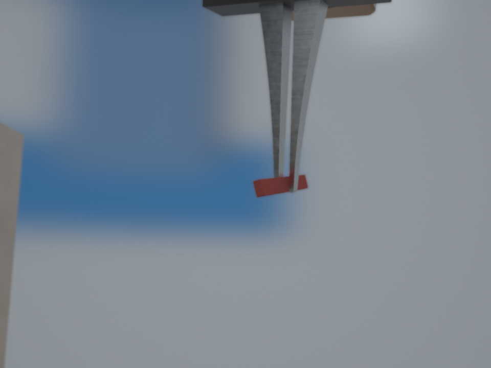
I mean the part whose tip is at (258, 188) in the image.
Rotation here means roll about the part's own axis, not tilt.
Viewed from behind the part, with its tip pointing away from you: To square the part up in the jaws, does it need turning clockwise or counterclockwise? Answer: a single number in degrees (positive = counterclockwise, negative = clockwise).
17
